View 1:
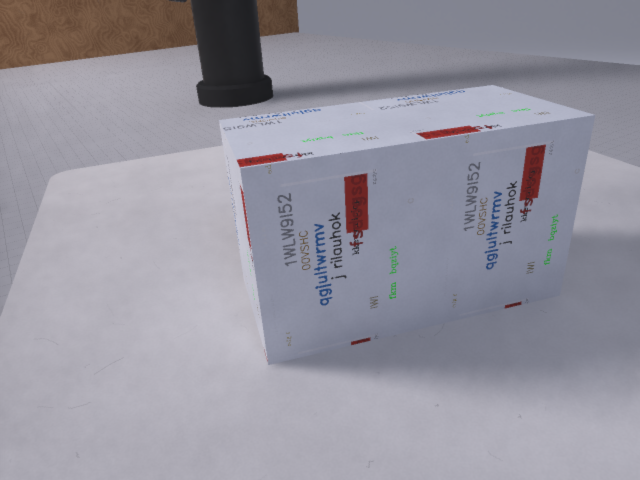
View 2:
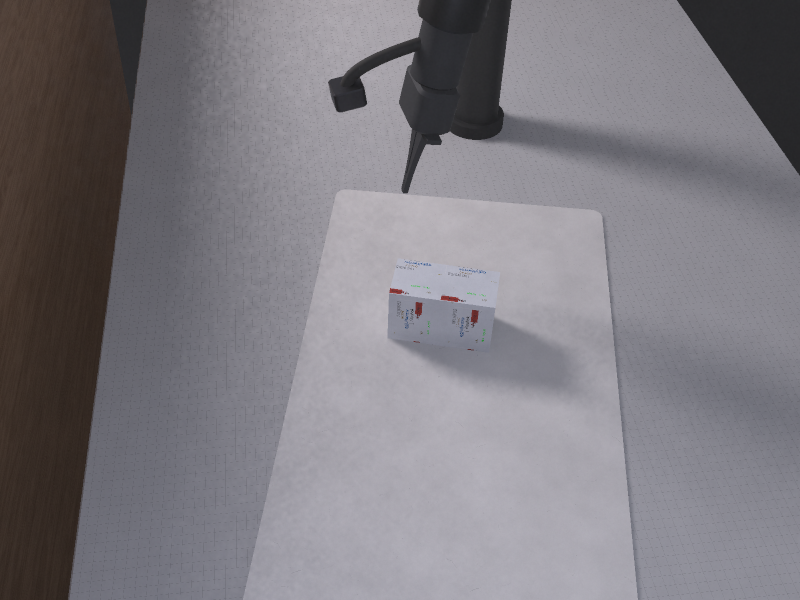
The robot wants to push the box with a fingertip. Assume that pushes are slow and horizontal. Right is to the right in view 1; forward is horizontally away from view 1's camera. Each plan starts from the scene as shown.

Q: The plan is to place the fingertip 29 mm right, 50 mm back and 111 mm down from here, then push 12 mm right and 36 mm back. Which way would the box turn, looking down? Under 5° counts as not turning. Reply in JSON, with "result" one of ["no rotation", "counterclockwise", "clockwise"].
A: {"result": "counterclockwise"}

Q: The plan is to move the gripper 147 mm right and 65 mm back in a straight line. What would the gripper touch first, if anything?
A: Nothing

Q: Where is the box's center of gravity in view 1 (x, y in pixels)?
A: (392, 209)

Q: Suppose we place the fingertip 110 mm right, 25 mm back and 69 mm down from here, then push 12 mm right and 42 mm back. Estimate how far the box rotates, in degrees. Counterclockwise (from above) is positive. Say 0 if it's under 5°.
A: -18

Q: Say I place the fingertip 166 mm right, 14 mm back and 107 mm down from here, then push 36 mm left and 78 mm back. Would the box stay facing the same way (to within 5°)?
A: No

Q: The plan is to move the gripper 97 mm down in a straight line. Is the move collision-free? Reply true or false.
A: true
